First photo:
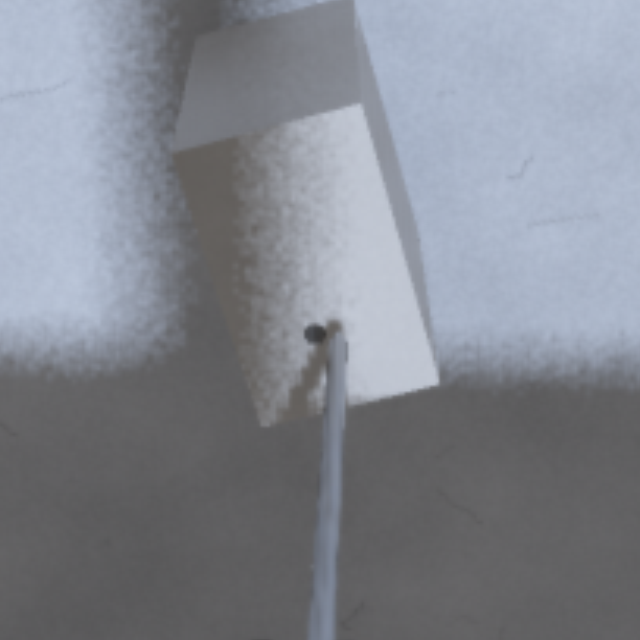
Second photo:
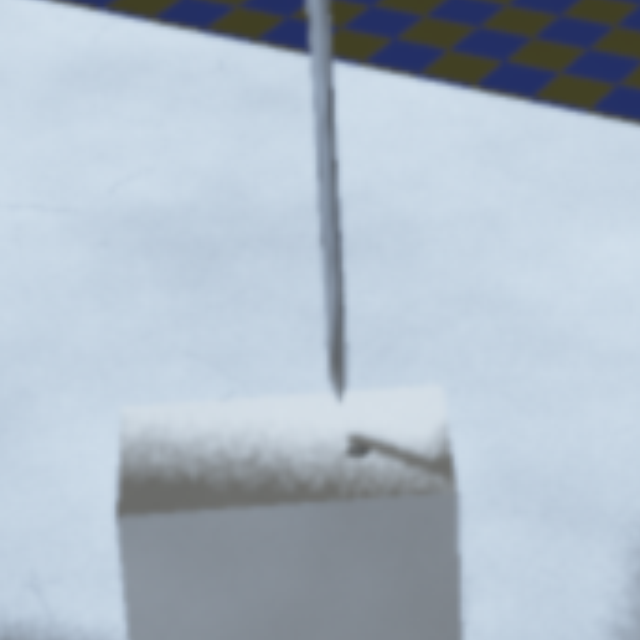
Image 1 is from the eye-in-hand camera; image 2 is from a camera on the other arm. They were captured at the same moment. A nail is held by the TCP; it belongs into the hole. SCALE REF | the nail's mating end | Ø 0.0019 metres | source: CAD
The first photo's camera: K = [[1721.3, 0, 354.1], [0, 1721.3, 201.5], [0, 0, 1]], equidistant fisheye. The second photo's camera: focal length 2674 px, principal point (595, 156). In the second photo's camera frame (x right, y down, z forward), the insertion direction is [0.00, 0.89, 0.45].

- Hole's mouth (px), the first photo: (314, 334)
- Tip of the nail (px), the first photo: (339, 331)
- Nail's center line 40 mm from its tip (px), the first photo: (325, 563)
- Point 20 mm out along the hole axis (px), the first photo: (315, 433)
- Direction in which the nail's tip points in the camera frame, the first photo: [0.02, -0.39, 0.92]
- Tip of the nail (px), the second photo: (339, 403)
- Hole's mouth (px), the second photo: (358, 450)
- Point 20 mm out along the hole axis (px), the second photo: (349, 267)
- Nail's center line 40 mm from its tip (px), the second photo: (319, 29)
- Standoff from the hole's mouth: 4 mm
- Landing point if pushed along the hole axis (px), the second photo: (341, 435)
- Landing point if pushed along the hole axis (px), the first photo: (338, 315)

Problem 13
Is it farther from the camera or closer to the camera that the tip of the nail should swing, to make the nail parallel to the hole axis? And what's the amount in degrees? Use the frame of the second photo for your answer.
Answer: Closer, 2°

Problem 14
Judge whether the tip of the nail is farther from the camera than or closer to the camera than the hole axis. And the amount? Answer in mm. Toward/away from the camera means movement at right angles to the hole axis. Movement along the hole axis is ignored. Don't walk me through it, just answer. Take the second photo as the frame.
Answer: Farther, 3 mm

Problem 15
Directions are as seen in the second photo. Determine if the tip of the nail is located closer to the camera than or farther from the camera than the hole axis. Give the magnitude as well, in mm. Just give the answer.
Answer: Farther, 3 mm

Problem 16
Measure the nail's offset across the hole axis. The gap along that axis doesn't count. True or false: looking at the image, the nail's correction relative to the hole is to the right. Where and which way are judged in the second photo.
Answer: True

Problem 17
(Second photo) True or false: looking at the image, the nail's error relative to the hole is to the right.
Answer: False
